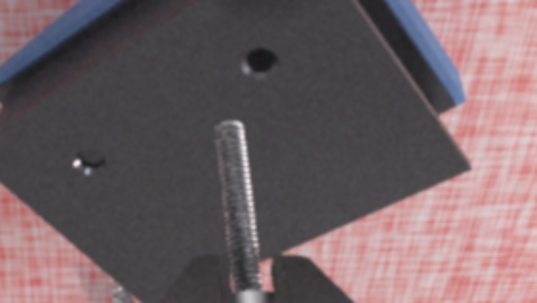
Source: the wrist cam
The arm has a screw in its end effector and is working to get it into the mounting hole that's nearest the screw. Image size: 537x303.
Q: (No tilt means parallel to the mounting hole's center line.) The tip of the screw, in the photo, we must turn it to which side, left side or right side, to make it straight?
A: right
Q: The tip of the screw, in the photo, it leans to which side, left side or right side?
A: left
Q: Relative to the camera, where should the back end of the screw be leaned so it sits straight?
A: Toward the camera
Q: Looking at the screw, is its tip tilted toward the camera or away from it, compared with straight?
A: toward
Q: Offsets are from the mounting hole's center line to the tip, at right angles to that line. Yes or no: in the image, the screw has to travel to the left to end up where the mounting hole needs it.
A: No
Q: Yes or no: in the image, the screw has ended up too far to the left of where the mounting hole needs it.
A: Yes
